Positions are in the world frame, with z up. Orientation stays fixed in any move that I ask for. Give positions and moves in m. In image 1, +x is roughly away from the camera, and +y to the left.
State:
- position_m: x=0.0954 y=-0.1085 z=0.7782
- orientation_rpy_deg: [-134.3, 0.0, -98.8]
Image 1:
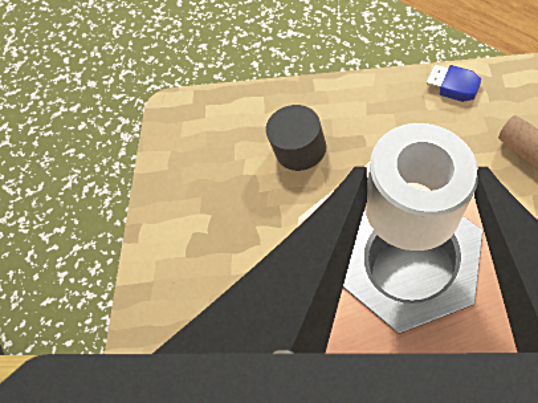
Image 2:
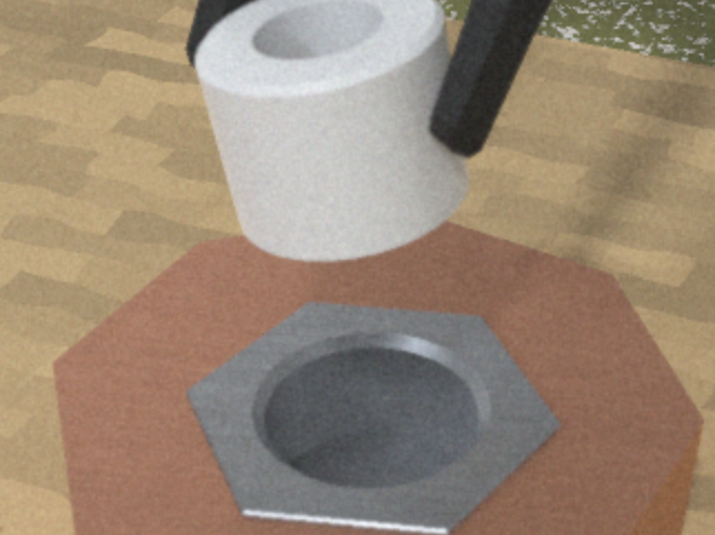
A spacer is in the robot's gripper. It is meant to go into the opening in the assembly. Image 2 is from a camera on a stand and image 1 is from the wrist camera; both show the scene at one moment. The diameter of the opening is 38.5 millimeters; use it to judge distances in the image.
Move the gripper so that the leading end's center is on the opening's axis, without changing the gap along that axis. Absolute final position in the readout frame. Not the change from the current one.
x=0.0935 y=-0.1072 z=0.7782

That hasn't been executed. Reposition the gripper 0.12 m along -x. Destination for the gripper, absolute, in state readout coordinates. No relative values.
x=-0.0246 y=-0.1085 z=0.7782
